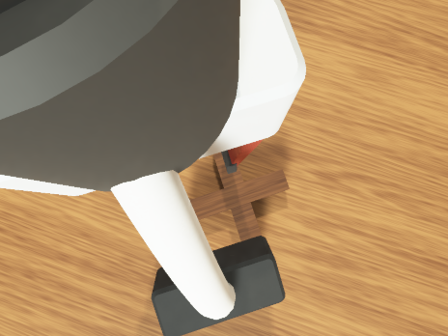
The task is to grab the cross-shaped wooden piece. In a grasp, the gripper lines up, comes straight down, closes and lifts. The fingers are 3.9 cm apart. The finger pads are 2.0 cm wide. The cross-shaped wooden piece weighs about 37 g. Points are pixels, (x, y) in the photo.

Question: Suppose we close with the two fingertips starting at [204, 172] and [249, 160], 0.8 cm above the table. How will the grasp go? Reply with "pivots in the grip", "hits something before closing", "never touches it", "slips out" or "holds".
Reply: holds
